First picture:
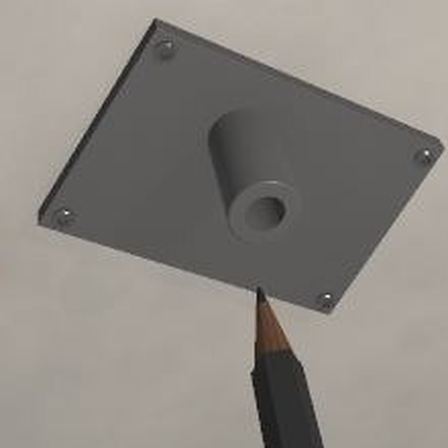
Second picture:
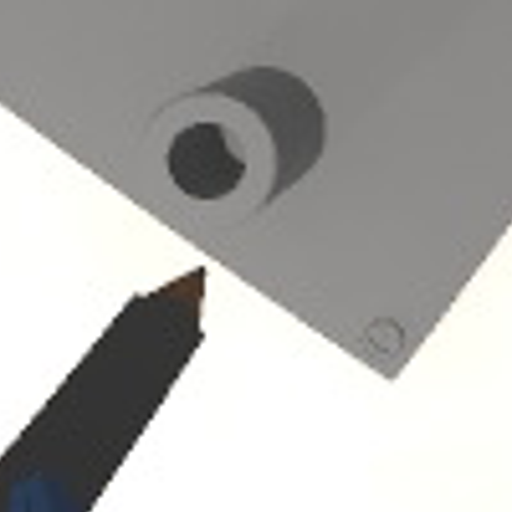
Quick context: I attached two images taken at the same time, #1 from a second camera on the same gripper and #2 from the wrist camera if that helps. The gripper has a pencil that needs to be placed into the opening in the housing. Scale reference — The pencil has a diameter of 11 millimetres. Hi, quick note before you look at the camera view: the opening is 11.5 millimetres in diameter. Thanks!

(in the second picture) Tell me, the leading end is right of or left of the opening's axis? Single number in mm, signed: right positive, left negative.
8

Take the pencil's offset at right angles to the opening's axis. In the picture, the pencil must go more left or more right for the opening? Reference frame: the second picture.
More left

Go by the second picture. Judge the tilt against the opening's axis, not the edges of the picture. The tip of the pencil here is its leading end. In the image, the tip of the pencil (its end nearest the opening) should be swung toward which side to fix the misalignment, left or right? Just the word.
right

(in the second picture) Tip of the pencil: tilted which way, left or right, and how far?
3° to the left

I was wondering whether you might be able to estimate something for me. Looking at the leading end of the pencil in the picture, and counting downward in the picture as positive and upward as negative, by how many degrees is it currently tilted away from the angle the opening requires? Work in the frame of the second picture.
-6°

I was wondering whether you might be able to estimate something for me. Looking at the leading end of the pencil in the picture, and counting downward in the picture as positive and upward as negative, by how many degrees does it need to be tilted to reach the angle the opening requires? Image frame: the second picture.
+6°

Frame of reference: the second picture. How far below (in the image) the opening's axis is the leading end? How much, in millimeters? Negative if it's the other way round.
9

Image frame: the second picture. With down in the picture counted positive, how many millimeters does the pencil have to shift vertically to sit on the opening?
-9 mm
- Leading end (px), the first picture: [259, 289]
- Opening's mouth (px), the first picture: [265, 213]
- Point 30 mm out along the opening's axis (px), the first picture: [290, 292]
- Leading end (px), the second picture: [202, 269]
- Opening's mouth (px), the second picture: [206, 160]
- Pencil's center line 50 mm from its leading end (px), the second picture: [105, 404]
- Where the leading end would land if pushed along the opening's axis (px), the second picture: [264, 222]
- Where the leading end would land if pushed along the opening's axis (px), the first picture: [232, 193]
